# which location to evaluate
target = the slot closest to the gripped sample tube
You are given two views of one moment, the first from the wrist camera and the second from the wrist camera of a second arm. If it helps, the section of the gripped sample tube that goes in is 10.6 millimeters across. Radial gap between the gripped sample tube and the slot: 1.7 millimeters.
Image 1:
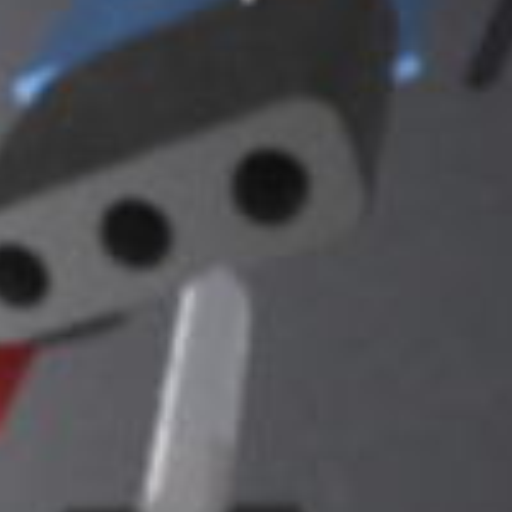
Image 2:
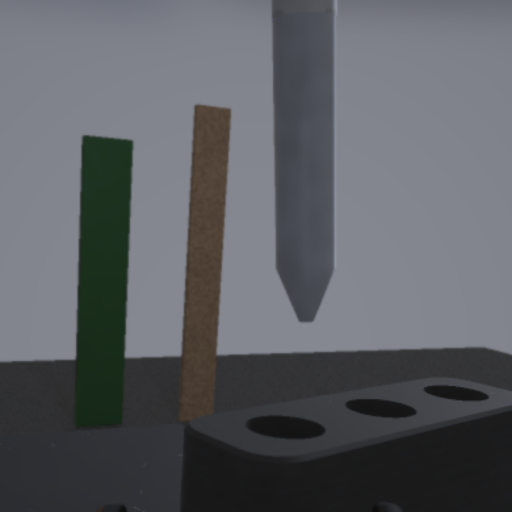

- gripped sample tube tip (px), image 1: [221, 274]
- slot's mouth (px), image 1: [269, 188]
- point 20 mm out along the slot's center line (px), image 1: [251, 246]
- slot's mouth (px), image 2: [285, 426]
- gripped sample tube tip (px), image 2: [306, 321]
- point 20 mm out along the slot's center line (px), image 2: [294, 313]
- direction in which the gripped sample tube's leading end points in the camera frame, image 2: [0.02, 0.98, 0.22]
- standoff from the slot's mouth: 18 mm
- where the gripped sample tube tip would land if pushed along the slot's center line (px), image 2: [298, 415]
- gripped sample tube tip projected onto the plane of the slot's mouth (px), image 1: [239, 222]
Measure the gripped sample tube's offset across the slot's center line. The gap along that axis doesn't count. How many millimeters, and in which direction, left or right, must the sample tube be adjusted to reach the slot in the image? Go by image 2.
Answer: 2 mm, left
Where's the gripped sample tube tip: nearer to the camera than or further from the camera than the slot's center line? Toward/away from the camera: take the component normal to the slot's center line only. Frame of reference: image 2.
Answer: further
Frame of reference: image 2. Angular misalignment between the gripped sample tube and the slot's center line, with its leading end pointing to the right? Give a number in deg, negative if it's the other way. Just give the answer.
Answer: 5
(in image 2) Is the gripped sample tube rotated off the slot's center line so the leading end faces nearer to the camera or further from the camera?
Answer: further
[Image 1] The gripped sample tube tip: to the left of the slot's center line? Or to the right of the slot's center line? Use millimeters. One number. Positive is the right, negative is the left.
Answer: -3
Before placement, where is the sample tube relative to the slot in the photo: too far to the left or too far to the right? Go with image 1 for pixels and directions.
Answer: It's too far to the left.
